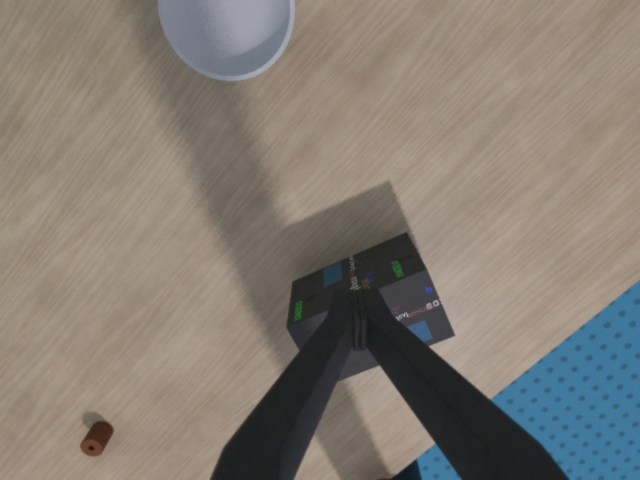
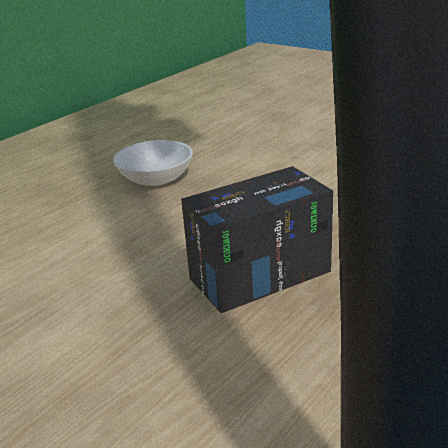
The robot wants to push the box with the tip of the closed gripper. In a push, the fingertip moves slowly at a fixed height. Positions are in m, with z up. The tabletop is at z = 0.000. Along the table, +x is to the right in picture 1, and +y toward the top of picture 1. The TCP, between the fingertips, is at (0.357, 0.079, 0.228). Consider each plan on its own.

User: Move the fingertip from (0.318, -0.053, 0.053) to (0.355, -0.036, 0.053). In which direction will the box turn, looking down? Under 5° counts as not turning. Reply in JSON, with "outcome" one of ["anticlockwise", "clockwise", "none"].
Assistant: {"outcome": "none"}

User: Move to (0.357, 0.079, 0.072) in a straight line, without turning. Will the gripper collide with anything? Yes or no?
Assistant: No

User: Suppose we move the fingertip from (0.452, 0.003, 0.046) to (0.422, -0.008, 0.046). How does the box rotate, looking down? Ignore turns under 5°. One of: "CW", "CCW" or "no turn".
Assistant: no turn

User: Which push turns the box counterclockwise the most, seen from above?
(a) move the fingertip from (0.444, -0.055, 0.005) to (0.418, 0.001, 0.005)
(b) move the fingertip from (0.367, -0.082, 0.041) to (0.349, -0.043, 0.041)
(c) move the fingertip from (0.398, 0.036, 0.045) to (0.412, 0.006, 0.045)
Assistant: (a)

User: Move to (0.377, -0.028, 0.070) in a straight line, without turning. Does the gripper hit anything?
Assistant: Yes

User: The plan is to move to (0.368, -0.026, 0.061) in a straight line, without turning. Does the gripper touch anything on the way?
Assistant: Yes
